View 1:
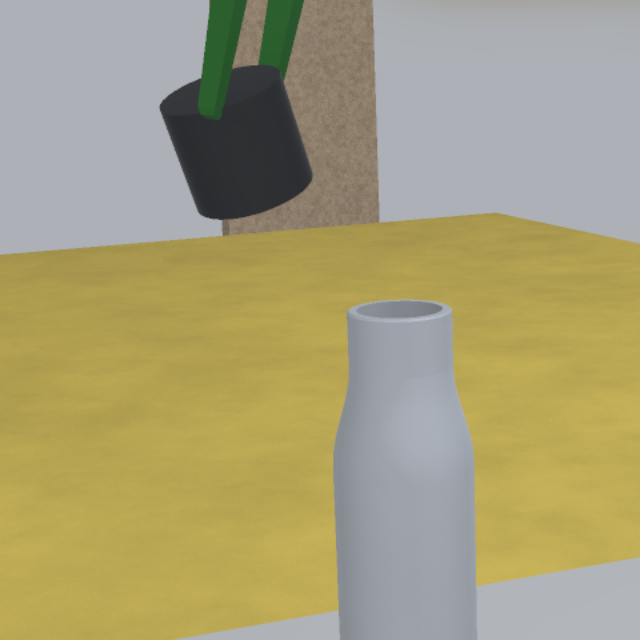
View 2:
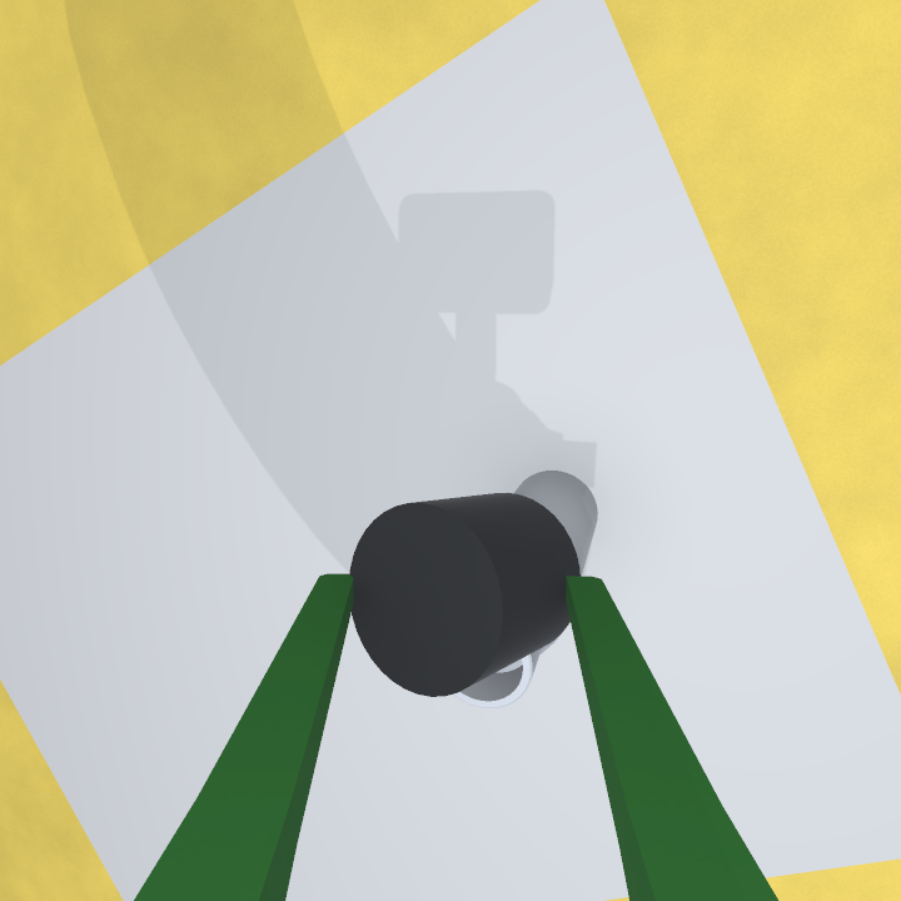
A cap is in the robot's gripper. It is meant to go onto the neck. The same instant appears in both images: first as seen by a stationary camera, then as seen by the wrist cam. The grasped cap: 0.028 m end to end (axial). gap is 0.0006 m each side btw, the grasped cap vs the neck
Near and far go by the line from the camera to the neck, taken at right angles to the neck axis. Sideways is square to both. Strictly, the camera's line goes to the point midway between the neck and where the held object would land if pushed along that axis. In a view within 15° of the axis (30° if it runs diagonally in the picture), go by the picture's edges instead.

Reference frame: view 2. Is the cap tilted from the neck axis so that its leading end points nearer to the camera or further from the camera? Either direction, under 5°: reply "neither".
neither

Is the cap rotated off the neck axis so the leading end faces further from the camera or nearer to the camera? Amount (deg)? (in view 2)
3.2° further

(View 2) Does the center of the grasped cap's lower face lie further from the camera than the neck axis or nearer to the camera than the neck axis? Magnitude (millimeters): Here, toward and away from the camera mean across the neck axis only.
39.8 mm nearer

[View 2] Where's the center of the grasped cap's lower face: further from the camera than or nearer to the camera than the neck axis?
nearer

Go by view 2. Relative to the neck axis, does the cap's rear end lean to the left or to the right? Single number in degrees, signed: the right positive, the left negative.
-21.1

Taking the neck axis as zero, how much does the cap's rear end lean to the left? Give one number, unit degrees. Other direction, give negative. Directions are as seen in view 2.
21.1

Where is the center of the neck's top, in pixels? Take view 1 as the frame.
(399, 309)

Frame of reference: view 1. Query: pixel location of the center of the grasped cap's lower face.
(255, 191)

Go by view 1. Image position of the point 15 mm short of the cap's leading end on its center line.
(236, 138)

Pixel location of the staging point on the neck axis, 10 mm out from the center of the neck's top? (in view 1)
(398, 269)

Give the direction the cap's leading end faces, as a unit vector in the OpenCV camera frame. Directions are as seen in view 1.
[0.23, 0.85, 0.48]

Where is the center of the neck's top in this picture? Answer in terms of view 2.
(480, 662)

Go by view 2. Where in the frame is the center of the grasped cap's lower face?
(507, 571)

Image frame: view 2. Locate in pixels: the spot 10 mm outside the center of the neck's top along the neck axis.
(470, 684)

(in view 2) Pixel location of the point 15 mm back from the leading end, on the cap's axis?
(464, 585)

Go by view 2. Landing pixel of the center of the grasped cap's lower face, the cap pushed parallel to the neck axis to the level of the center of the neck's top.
(533, 524)

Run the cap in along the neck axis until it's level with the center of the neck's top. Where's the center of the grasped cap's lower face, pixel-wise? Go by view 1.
(260, 299)

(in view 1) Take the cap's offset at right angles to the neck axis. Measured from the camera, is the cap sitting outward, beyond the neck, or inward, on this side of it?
Outward

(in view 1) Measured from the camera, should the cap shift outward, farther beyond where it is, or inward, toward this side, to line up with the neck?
Inward
